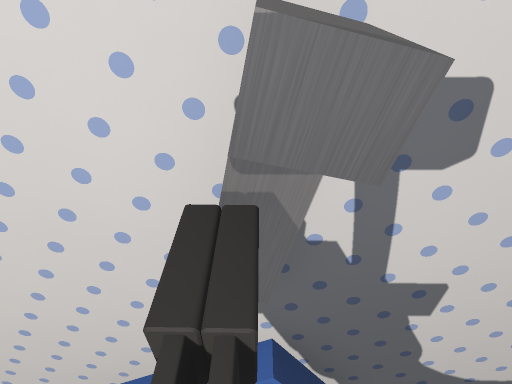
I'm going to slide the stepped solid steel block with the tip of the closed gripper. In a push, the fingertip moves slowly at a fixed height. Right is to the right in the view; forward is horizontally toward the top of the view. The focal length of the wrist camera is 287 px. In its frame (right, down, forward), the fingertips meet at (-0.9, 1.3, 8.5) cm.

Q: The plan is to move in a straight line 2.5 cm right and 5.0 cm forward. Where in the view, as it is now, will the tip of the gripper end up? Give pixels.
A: (335, 51)

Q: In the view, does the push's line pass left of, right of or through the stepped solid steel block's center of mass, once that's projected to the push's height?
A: Left of it

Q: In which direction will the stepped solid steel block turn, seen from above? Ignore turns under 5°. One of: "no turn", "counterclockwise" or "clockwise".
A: clockwise

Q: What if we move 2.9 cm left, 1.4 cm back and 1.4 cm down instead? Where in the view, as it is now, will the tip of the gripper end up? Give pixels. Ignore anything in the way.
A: (150, 234)

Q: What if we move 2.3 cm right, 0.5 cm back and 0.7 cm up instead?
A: (304, 267)

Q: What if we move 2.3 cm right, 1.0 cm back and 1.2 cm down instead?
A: (294, 230)

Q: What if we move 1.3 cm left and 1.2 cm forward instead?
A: (172, 201)

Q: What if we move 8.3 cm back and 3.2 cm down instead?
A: (239, 300)

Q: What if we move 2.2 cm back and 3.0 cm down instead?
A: (234, 221)
